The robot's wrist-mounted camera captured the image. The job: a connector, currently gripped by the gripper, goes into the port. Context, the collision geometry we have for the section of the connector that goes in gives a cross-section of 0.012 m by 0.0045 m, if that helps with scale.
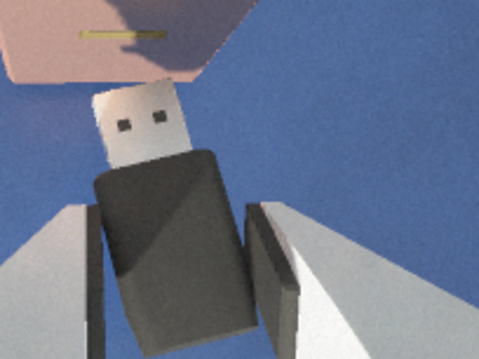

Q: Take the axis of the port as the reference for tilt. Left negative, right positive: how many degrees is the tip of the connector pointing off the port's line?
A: -13°
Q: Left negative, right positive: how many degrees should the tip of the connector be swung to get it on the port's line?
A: 13°
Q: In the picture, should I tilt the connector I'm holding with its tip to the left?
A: No
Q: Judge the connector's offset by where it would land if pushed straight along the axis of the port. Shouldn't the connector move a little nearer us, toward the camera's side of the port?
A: Yes
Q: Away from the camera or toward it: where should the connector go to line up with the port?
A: Toward it
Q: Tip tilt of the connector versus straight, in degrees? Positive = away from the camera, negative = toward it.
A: +13°
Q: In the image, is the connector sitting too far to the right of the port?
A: Yes
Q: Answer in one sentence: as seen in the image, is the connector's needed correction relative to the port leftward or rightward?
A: Its needed correction is leftward.
